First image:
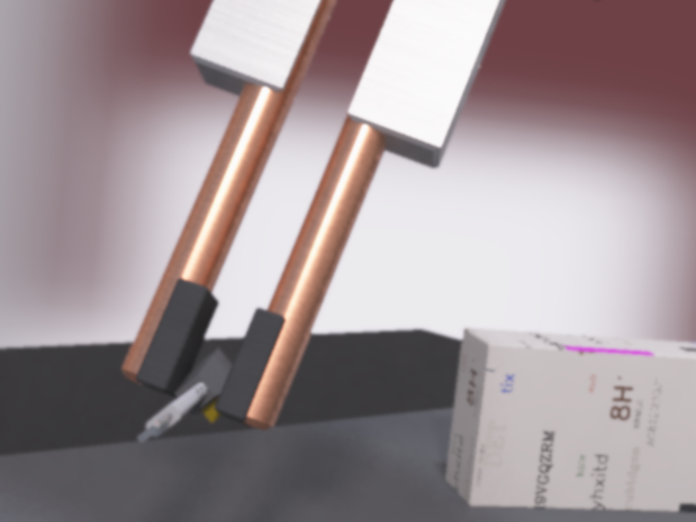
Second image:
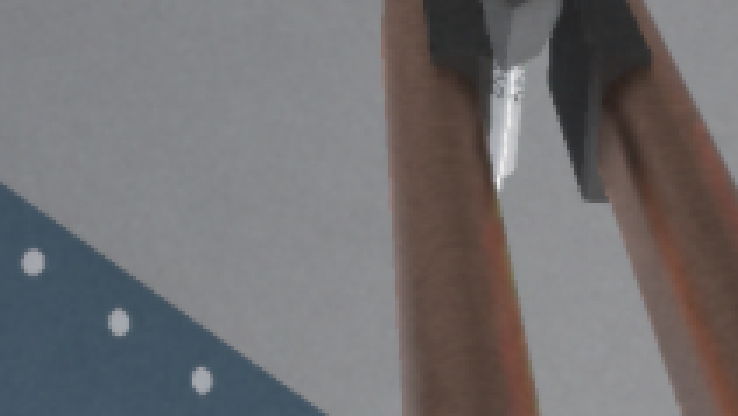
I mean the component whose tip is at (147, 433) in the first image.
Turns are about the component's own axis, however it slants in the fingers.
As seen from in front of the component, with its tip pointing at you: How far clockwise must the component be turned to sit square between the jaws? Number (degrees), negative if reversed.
-31
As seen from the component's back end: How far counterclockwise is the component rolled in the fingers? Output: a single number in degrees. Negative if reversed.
31
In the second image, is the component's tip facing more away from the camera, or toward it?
away
